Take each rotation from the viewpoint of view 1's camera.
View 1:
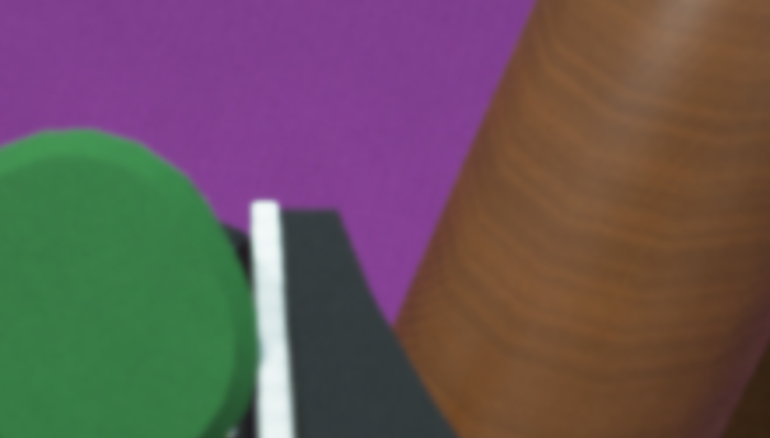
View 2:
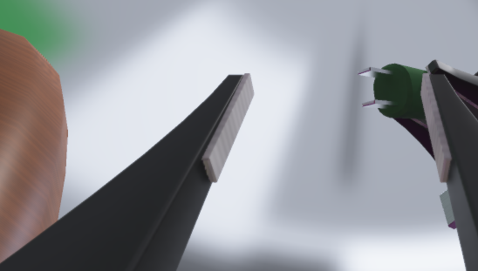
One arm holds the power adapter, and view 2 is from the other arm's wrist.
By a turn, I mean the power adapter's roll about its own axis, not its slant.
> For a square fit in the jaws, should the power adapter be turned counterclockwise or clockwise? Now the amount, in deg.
29 degrees clockwise

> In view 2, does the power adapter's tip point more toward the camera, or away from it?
Toward

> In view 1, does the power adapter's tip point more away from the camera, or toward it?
Away

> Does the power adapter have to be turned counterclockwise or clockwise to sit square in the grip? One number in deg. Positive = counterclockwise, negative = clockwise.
-29
